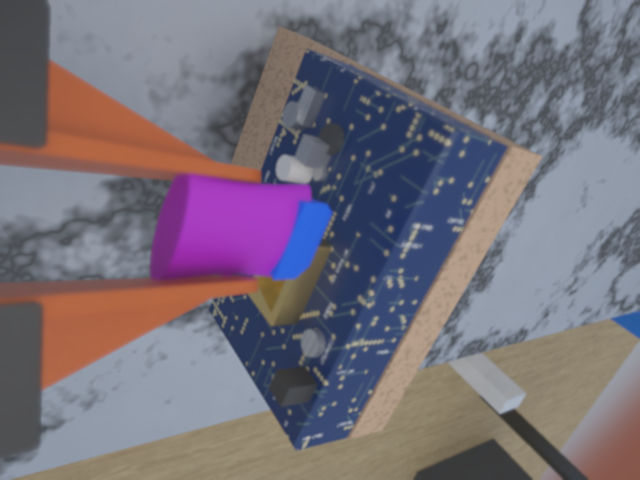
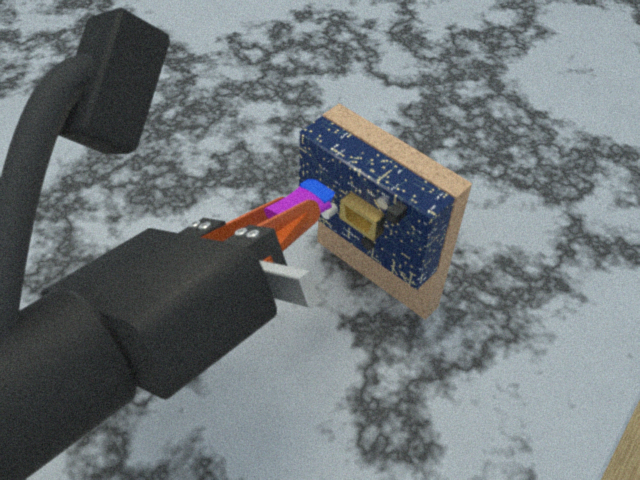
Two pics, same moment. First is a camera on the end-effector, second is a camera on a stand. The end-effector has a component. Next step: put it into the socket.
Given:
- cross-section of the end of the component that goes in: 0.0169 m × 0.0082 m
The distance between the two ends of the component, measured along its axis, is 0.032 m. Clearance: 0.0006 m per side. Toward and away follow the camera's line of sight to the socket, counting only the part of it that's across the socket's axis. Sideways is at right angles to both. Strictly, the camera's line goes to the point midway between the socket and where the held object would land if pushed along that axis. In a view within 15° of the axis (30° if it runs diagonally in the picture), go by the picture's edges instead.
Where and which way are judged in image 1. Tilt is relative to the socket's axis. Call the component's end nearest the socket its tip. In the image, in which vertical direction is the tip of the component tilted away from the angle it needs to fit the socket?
Up

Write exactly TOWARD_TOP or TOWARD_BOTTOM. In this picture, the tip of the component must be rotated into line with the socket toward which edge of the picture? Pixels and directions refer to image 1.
TOWARD_BOTTOM

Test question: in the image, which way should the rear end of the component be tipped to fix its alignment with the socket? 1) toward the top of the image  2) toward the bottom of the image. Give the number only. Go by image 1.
1

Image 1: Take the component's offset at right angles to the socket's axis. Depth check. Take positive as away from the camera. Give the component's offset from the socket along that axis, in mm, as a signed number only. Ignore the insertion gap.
-20

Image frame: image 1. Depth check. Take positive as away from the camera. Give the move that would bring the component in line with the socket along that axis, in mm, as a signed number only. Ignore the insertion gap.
+20

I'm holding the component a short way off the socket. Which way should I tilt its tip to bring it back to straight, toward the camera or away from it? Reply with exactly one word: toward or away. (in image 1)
toward

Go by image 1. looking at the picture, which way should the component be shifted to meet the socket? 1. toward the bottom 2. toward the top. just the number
1

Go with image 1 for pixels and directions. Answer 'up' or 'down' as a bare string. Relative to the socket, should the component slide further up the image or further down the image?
down
